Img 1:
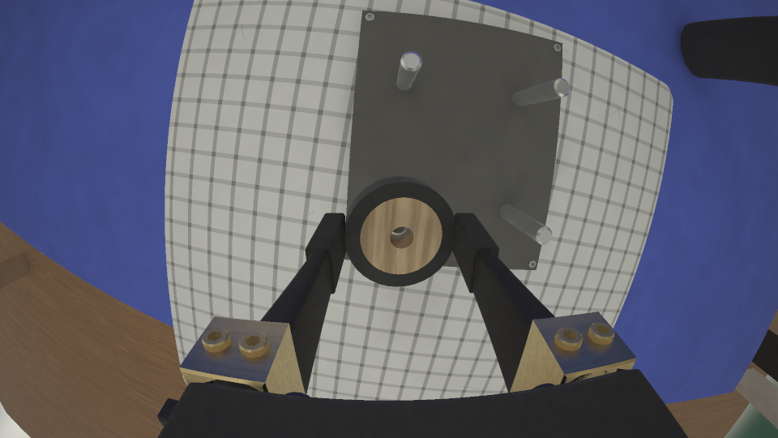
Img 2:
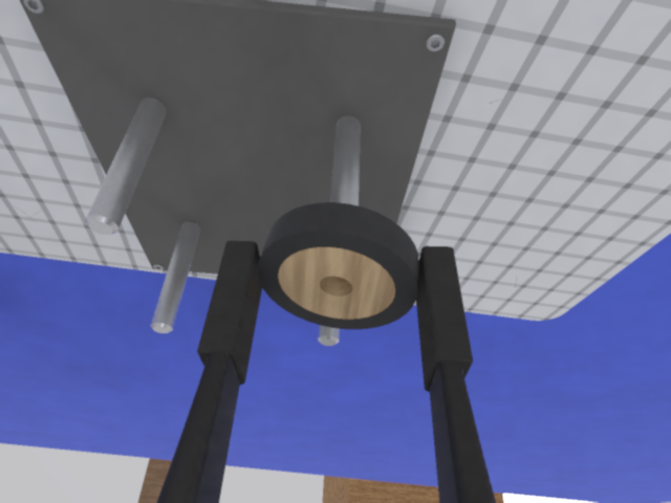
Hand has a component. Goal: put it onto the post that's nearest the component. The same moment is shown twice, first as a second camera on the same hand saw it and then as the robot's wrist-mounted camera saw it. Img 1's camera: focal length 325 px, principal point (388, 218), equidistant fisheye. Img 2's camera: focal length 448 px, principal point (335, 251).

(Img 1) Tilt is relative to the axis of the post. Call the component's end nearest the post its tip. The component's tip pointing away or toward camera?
toward
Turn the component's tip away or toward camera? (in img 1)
away
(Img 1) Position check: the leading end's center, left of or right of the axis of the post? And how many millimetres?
0 mm
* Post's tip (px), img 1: (397, 225)
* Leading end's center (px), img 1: (397, 227)
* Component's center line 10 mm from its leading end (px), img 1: (401, 236)
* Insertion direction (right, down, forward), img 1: [-0.01, -0.24, 0.97]
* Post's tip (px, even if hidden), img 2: (342, 247)
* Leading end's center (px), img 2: (341, 257)
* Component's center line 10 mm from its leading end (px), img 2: (336, 282)
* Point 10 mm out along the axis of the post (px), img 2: (340, 274)
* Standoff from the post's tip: 3 mm
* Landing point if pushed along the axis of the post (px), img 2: (342, 247)
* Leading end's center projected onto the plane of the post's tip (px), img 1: (397, 225)
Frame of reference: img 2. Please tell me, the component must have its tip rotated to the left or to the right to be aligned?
To the left.
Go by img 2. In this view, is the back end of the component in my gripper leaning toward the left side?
Yes
